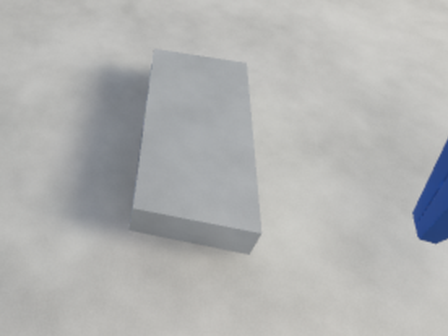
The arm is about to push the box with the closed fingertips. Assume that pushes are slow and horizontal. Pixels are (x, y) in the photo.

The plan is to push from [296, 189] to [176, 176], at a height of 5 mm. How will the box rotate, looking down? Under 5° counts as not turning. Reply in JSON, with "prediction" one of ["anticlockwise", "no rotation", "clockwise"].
{"prediction": "clockwise"}
